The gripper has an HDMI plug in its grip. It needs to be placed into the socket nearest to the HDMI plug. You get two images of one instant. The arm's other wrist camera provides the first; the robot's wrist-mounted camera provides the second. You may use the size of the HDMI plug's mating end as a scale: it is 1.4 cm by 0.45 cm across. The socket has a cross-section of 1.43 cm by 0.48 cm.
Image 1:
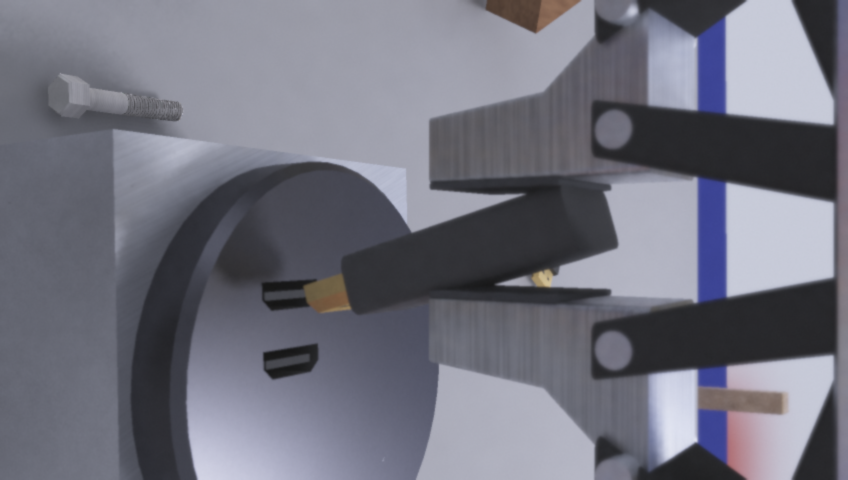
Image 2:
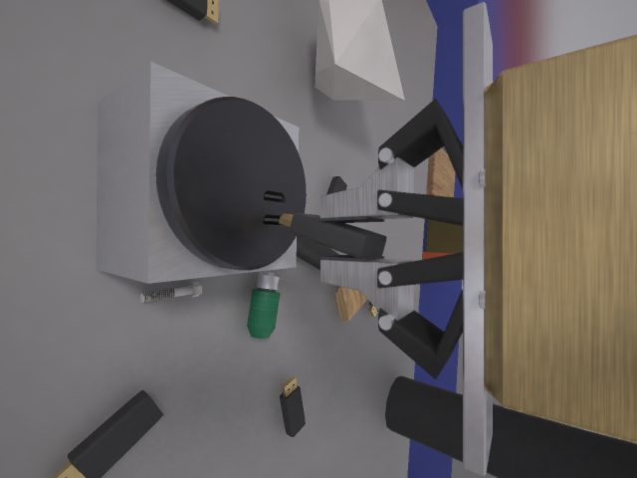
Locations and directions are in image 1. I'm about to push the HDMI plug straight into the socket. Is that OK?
Not yet. Tilt the HDMI plug's tail end 14.3° down in the image, pivoting on its tip. Shift the HDMI plug 1 mm away from the camera. Then guide it straight in.
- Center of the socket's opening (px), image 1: (290, 294)
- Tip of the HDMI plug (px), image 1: (332, 297)
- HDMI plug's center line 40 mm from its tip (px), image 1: (554, 228)
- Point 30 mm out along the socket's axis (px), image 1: (444, 296)
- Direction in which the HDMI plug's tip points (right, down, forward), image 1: [-0.82, 0.27, 0.50]
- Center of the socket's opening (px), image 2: (274, 219)
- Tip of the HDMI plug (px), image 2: (290, 218)
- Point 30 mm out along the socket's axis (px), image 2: (323, 219)
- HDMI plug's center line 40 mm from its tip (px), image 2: (362, 243)
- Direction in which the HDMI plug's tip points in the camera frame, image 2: [-0.76, -0.27, 0.59]
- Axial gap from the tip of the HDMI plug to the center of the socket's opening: 10 mm
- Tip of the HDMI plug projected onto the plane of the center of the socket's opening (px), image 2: (275, 219)
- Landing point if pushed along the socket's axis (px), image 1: (287, 297)
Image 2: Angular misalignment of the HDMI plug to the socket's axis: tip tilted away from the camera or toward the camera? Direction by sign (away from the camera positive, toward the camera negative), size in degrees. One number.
1.1
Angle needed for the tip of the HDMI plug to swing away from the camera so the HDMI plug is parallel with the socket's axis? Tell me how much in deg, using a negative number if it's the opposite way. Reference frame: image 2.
-1.1
